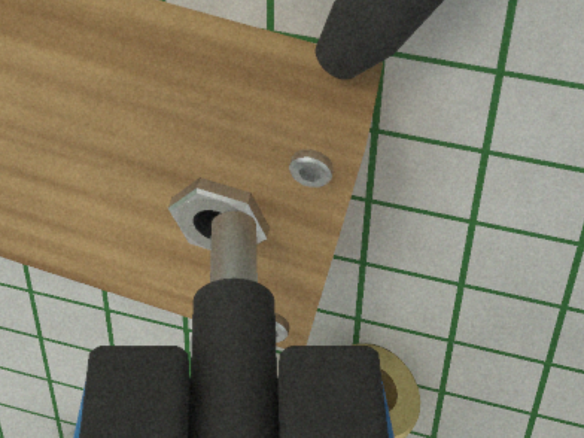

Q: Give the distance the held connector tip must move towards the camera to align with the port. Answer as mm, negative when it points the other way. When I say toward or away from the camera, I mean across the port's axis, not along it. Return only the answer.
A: -6.0
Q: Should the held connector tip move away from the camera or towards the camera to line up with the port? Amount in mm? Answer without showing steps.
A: 6.0 mm away
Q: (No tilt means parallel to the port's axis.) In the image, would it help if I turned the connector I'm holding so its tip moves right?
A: Yes
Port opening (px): (216, 226)
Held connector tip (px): (233, 219)
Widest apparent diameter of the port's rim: 49 px
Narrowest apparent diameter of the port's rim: 29 px
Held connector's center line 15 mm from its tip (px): (233, 335)
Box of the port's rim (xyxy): [192, 209, 239, 242]
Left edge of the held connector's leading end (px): (218, 217)
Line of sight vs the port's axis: 55°
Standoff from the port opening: 2.4 mm
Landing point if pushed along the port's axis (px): (238, 203)
